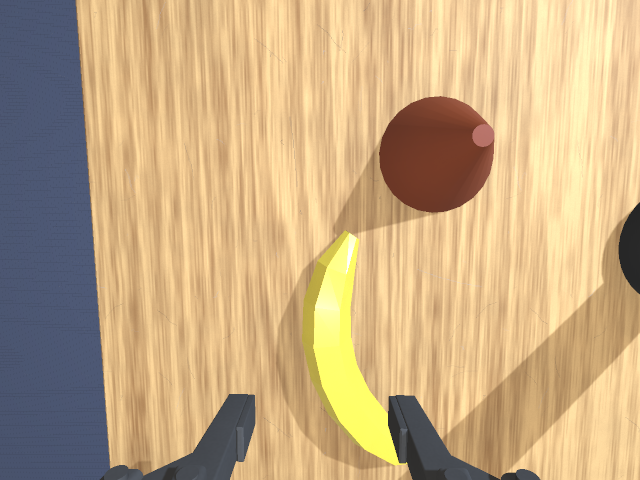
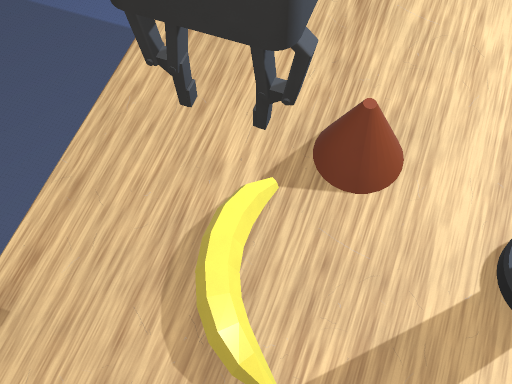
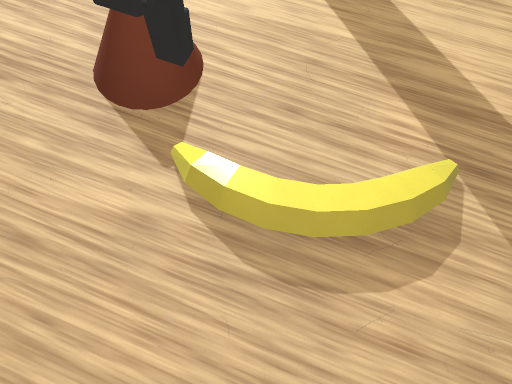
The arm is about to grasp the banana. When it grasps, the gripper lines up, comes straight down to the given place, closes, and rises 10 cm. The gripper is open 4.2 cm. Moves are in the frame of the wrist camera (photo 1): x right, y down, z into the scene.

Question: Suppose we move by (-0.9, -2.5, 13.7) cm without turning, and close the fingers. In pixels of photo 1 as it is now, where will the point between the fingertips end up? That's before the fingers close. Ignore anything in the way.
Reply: (307, 280)

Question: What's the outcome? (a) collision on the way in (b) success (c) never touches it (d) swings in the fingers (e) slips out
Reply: a

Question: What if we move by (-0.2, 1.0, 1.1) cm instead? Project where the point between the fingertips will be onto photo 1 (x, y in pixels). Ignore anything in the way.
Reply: (315, 422)
